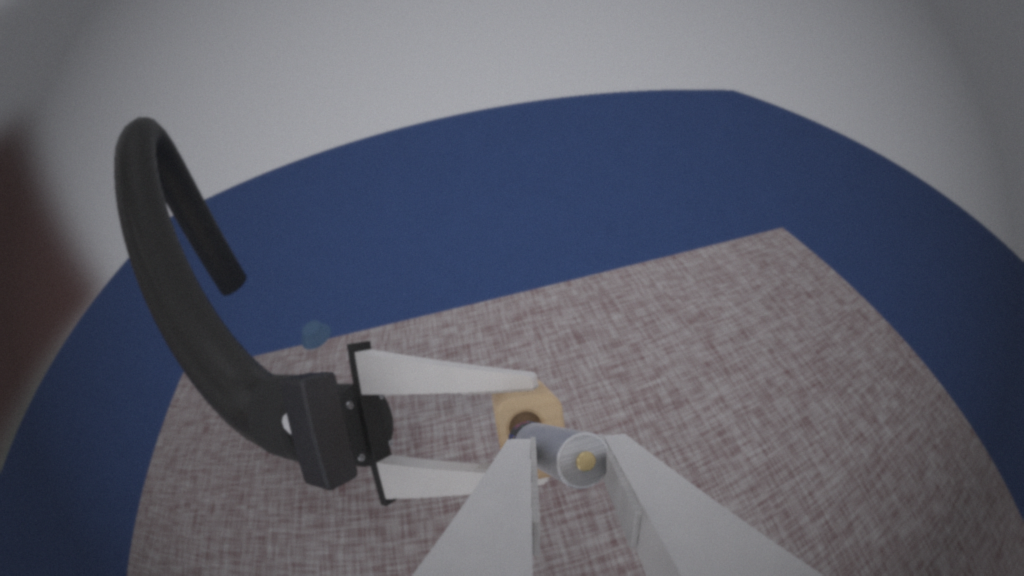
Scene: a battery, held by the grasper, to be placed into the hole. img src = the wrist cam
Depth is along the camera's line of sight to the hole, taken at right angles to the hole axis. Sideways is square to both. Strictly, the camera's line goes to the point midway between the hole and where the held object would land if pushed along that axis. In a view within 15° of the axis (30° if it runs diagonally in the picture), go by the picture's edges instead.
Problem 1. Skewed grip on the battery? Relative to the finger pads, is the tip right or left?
left
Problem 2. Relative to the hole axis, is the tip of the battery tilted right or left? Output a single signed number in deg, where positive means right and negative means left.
-13
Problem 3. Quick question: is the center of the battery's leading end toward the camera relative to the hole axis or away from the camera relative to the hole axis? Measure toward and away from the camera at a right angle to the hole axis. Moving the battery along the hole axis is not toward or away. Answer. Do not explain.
toward
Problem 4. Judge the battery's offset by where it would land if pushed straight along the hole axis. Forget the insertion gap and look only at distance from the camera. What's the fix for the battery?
Move it away from the camera.
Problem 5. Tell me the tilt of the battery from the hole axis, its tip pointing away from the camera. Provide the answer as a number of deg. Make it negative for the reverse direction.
8
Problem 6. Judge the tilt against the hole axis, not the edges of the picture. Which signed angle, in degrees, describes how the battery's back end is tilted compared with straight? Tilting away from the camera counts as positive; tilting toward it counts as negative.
-8°
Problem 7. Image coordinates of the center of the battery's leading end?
(526, 440)
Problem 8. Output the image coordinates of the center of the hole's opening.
(526, 428)
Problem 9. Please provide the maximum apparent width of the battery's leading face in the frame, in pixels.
38 px
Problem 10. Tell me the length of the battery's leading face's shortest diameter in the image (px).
37 px
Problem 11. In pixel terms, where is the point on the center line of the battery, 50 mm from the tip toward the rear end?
(584, 460)
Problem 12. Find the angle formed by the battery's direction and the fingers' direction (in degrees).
23 degrees
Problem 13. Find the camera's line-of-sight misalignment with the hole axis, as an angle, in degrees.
18 degrees
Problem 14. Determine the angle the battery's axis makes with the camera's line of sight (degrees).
17 degrees
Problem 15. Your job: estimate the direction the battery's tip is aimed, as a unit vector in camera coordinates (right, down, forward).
[-0.24, 0.28, 0.93]
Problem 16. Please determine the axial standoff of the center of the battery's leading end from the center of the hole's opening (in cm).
3.14 cm
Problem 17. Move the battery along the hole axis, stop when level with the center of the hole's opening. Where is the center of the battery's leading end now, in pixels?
(517, 418)
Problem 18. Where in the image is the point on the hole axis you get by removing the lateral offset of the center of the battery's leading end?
(536, 451)
